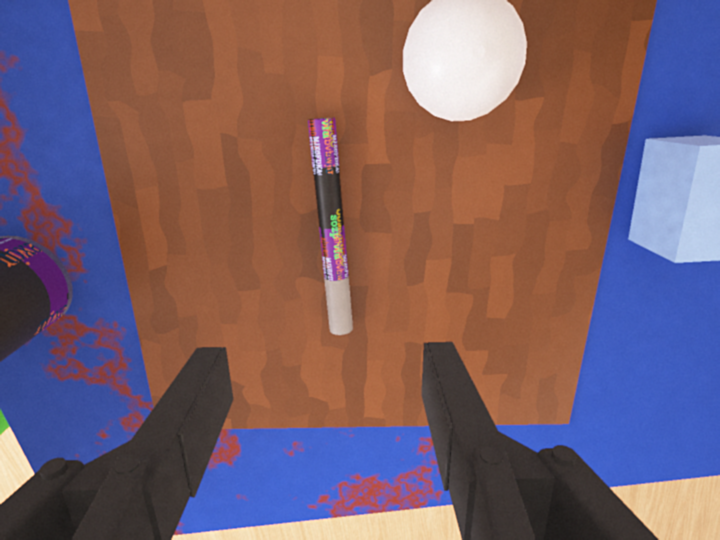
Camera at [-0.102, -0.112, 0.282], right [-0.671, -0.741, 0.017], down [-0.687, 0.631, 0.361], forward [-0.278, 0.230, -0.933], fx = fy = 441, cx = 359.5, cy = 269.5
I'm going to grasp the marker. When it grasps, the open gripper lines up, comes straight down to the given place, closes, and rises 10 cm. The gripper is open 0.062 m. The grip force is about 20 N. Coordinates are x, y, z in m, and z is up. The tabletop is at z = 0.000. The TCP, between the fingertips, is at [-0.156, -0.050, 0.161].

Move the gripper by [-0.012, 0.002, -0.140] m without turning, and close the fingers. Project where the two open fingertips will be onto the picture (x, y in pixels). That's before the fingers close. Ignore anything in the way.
[299, 257] and [398, 255]

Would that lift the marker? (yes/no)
no

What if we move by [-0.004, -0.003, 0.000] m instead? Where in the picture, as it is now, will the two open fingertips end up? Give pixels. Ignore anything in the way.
[244, 375] and [436, 371]

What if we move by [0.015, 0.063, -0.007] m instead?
[85, 436] and [258, 432]
